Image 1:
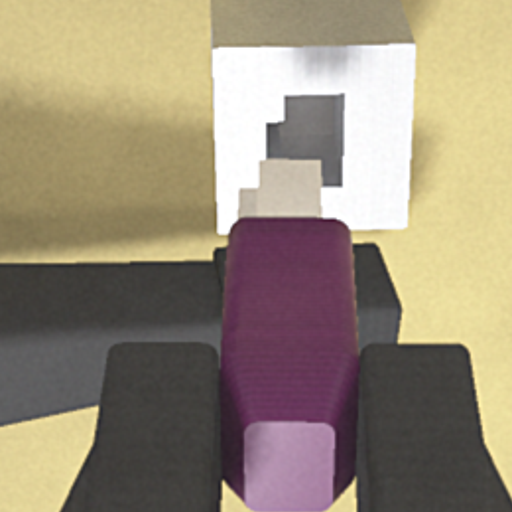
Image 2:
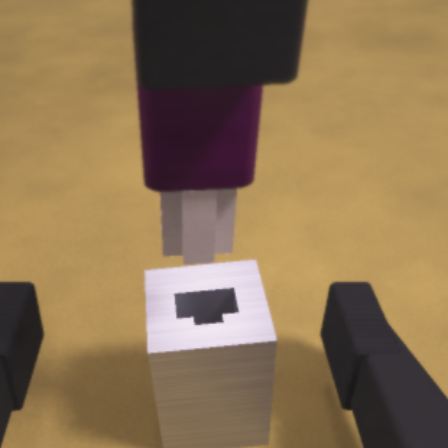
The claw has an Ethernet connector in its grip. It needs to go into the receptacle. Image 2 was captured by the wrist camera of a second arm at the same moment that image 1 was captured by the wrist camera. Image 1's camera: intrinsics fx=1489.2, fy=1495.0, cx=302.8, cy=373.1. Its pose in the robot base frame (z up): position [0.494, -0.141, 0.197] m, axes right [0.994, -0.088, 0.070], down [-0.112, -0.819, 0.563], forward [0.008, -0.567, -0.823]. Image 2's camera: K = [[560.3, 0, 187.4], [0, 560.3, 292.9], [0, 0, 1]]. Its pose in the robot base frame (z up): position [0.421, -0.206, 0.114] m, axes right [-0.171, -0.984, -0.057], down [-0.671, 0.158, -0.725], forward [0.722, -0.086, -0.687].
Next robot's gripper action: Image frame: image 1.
Tilt the Ethernet connector's tail end 4° right and 2° towards the camera, pivoting on its tip. Move the Ethernet connector 3.9 mm right and 2.0 mm away from the camera. Then push it straight in.
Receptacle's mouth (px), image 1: [314, 142]
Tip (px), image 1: [289, 206]
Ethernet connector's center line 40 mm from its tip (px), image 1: [289, 443]
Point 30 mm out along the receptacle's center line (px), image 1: [336, 269]
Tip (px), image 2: [196, 242]
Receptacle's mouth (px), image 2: [206, 302]
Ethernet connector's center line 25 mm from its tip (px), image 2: [197, 107]
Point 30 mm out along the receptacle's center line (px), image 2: [199, 171]
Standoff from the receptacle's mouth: 18.7 mm
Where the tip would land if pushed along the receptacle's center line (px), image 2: [200, 318]
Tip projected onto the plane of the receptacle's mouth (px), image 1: [279, 131]
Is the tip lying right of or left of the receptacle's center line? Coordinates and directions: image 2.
Left
